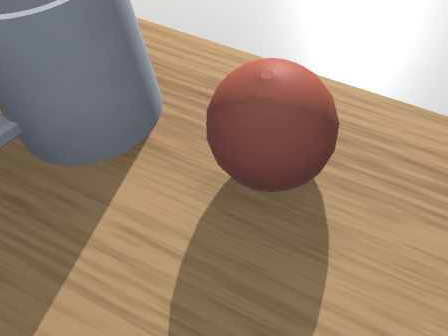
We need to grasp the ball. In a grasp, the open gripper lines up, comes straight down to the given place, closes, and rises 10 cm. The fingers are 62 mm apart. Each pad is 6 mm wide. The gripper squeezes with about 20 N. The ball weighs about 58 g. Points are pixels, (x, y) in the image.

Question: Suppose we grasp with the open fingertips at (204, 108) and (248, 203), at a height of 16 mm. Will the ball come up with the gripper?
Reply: No
